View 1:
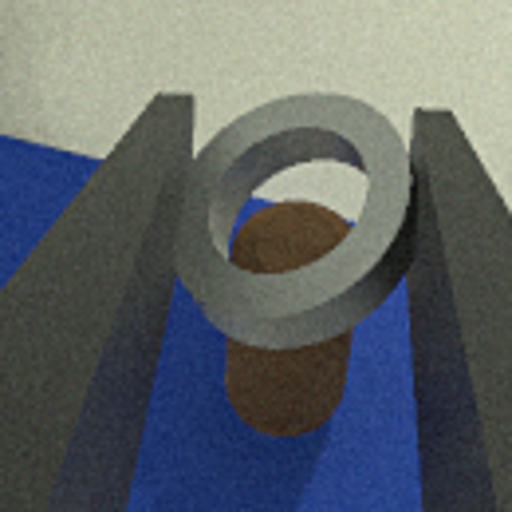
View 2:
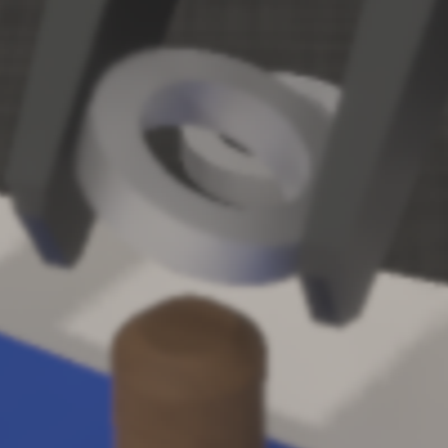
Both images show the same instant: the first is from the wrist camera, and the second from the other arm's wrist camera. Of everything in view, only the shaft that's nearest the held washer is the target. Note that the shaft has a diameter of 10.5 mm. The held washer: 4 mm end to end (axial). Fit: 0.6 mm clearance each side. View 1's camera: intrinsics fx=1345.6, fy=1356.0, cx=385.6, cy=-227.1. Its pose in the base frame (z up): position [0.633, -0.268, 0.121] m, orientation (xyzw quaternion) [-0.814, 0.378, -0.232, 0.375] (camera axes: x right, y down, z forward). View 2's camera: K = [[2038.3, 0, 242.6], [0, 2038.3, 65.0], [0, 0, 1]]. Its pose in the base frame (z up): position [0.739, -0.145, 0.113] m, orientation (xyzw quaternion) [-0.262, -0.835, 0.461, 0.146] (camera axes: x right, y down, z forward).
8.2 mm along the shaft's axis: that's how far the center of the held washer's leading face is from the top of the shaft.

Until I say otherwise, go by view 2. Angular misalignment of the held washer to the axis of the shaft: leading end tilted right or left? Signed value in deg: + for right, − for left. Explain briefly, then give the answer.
Leading end at [203, 187]
10 mm back along its center line: [257, 76]
If it were straight, that would be at [202, 57]
The difference has a component of 54.3 px right
At about 15.93 px/mm, that's 54.3 / 15.93 = 3.4 mm
Its tail end leans asin(3.4 / 10) = 20° that way, so its leading end points left
Answer: -20
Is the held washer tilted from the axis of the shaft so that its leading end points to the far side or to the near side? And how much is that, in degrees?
far side, 7 deg
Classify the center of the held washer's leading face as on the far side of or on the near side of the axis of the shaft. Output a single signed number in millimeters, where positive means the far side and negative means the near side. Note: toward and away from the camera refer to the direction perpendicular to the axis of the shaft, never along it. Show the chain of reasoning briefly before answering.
View 2: leading end at [203, 187], shaft at [188, 325]
View 1: leading end at [305, 230], shaft at [298, 243]
Let g be the gap along the axis, d the offset away from view 2's camera, and s the offset to the right in view 2
s ≈ 1.1 mm
In view 2 it looks 8.9 mm out along the axis: 0.77 g + 0.64 d = 8.9
In view 1 it looks 0.9 mm out along the axis: 0.54 g - 0.78 d - 0.3 s = 0.9
Solving: g = 8.2 mm, d = 4.1 mm
Answer: 4.1
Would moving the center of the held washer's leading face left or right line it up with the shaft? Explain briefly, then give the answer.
Leading end at [203, 187], shaft at [188, 325]
Gap along the axis ≈ 8.2 mm
Pushed straight on, it lands at [204, 285]
Its miss has a component of 16.6 px right
Scale that way ≈ 14.98 px/mm
Offset = 16.6 / 14.98 = 1.1 mm
Answer: left
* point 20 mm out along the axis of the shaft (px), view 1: [314, 75]
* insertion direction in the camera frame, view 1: [-0.09, 0.79, 0.61]
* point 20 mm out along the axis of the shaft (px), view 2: [184, 68]
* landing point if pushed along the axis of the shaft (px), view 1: [299, 294]
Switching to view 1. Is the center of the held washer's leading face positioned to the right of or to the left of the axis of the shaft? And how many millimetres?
right, 0.4 mm
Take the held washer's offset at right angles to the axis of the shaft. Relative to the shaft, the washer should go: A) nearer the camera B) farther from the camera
B
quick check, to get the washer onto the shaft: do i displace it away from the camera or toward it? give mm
away from the camera, 4.2 mm
